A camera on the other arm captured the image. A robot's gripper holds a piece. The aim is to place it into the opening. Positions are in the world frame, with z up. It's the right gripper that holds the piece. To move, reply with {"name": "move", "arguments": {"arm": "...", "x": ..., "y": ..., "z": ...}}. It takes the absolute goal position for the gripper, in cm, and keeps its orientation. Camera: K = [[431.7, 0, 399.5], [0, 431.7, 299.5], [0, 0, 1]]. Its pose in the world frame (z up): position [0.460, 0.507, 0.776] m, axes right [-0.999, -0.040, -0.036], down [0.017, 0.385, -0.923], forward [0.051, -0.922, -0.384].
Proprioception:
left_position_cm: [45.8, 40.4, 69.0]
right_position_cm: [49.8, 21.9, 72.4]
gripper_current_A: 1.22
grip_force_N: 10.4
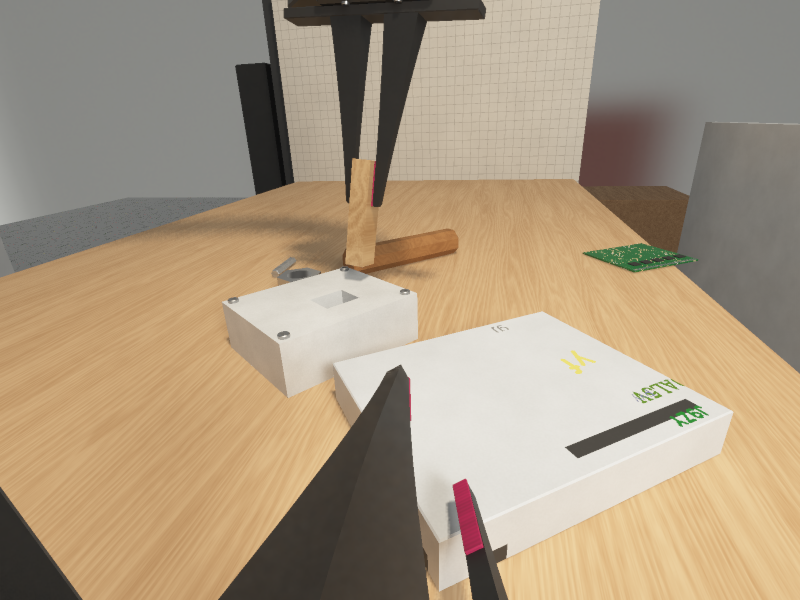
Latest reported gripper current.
1.22 A

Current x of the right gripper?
49.8 cm

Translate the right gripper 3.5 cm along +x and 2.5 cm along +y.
{"name": "move", "arguments": {"arm": "right", "x": 53.3, "y": 24.4, "z": 72.4}}
